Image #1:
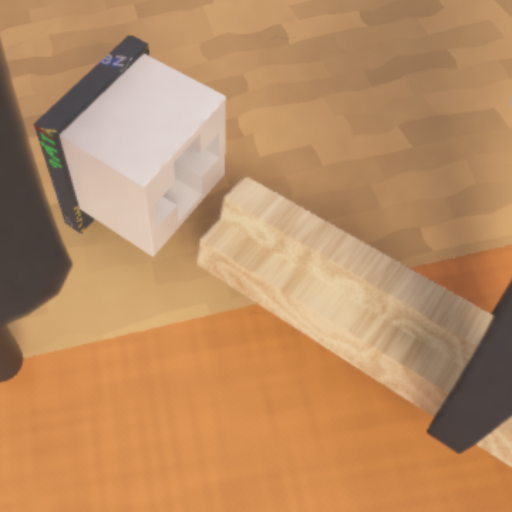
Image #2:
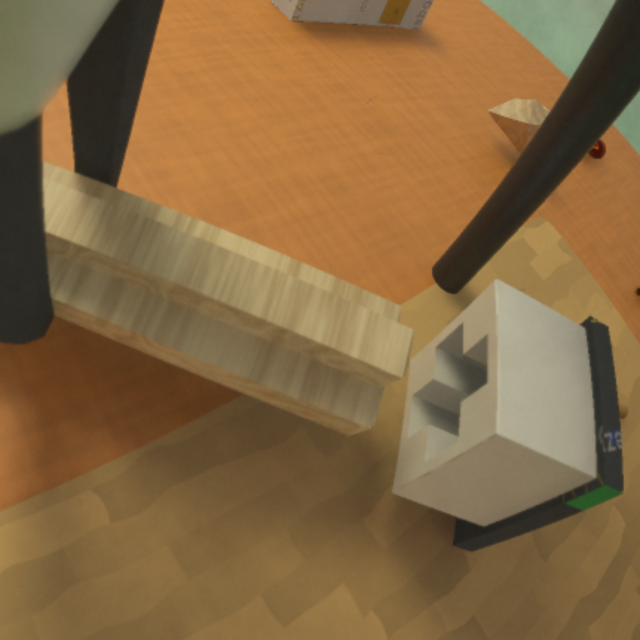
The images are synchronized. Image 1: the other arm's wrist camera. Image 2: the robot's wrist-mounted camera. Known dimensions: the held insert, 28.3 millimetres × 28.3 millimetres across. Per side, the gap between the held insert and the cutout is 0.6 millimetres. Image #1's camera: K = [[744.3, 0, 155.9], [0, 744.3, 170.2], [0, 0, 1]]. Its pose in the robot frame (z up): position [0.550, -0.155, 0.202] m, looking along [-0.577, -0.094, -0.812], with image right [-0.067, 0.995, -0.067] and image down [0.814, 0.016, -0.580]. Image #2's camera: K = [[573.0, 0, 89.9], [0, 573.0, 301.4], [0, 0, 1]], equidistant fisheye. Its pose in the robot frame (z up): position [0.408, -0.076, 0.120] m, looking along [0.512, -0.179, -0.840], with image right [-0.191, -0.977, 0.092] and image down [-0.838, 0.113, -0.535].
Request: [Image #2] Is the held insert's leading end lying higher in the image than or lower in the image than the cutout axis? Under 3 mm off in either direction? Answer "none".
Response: none
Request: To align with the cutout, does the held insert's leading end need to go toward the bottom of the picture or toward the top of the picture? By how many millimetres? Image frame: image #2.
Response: 2.3 mm up
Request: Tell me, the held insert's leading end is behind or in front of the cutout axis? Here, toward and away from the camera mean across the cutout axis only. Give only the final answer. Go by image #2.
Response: Behind
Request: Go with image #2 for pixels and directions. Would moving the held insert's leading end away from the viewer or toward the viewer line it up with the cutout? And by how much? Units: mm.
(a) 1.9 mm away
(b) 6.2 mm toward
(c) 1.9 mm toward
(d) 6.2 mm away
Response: b
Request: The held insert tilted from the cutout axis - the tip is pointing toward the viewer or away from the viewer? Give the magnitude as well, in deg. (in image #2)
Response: 0°
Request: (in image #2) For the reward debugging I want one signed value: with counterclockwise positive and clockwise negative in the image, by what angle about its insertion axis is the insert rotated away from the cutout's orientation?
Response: -13°
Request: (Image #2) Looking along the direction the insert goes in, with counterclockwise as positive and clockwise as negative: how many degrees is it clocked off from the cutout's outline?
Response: -13°
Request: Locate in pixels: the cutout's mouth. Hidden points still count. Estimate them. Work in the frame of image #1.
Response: (188, 179)
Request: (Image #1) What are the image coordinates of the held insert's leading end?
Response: (225, 220)
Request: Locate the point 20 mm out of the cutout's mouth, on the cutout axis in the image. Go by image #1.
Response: (248, 214)
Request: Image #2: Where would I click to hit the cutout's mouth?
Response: (446, 389)
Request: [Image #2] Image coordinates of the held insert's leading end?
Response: (380, 372)
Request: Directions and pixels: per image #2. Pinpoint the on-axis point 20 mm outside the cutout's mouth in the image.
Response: (369, 356)
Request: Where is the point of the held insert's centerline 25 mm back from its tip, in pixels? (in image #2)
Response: (278, 329)
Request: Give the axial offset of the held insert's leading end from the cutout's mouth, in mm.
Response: 13.9
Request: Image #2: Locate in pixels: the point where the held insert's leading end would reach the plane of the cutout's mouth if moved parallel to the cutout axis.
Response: (430, 394)
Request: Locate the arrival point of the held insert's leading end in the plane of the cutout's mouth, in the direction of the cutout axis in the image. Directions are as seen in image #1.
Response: (185, 196)
